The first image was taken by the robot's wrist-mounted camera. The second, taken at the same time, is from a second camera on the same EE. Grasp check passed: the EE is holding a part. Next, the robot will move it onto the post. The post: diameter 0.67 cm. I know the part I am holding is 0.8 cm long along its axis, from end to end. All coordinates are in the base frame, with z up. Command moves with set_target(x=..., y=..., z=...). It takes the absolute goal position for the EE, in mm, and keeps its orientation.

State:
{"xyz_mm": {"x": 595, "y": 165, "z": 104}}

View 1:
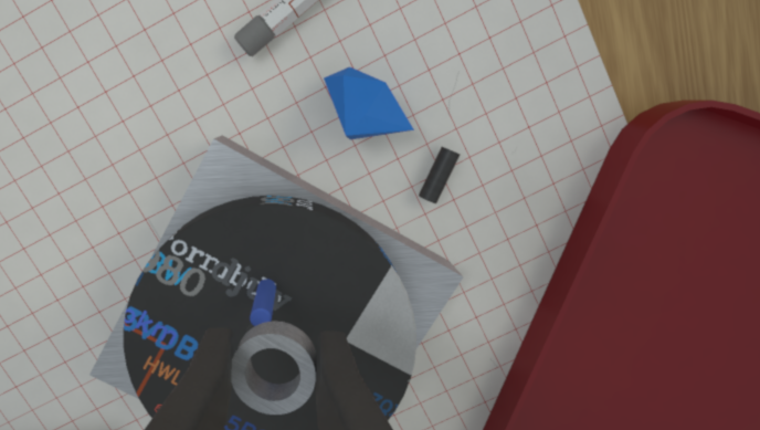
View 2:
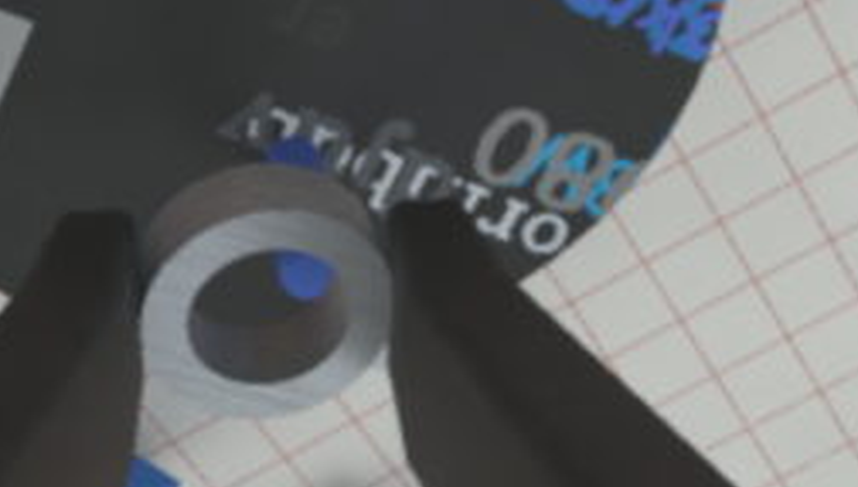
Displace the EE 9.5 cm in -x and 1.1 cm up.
set_target(x=500, y=165, z=115)
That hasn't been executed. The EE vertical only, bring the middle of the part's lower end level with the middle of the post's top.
set_target(x=595, y=165, z=95)
